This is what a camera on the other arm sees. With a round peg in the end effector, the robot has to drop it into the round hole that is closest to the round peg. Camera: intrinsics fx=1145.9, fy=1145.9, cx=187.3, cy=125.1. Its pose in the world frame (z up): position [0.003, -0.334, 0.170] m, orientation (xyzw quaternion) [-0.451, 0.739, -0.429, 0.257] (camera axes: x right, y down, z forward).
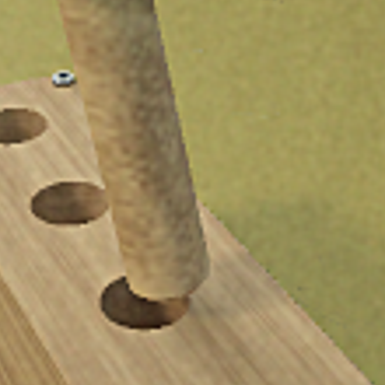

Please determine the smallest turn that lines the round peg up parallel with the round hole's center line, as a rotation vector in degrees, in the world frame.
[8, -10, 0]
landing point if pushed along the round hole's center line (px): [171, 300]
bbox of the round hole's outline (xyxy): [99, 272, 190, 330]
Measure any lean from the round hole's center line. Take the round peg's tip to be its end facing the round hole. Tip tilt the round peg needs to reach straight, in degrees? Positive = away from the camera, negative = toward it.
+5°
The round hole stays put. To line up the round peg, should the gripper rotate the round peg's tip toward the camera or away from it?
Rotate the tip 5° away from the camera.
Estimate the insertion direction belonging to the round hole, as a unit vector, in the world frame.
[0.00, 0.00, -1.00]
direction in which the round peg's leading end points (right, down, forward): [0.19, 0.89, 0.41]
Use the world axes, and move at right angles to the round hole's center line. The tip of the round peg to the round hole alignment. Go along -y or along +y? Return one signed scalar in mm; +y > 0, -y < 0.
4.0
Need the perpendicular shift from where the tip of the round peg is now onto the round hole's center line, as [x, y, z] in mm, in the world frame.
[2.1, 4.0, 0.0]
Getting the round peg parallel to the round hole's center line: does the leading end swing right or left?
left
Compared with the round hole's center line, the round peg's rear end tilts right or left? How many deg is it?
left, 11°
